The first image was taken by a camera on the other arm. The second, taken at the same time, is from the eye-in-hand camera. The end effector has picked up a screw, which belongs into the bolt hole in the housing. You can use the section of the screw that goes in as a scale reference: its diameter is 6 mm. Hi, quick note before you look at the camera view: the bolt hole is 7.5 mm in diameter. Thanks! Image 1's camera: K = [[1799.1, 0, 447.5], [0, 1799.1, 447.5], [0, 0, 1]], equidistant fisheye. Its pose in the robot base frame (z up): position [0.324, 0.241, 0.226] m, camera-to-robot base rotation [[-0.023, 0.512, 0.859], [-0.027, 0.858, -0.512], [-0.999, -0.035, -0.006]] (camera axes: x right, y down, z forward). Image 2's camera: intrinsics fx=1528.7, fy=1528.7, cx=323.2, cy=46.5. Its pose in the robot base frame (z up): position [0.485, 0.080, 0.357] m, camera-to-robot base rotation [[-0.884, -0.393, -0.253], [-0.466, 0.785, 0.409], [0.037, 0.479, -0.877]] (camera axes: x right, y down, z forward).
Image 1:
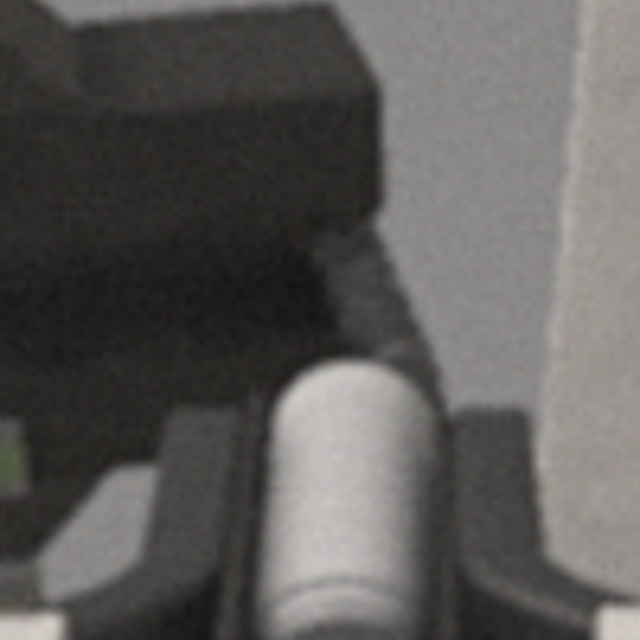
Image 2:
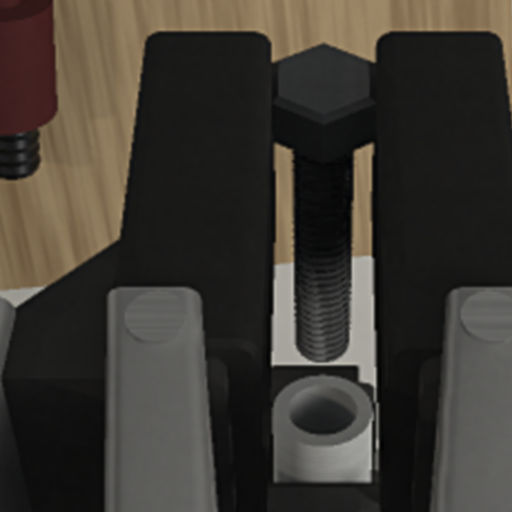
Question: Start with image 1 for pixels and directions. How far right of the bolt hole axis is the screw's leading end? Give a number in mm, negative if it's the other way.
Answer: 3
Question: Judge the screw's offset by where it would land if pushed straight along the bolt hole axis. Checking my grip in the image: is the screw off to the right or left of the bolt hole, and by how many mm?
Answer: Right, 3 mm
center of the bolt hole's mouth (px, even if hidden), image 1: (354, 433)
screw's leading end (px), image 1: (404, 386)
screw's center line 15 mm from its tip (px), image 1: (366, 294)
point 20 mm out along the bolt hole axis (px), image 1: (360, 301)
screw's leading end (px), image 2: (322, 342)
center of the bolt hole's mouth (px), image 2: (322, 410)
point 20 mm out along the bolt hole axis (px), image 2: (322, 263)
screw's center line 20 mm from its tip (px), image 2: (323, 217)
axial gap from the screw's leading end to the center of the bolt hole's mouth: 7 mm
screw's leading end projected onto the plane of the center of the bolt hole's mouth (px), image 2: (322, 387)
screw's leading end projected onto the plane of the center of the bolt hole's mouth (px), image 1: (404, 433)
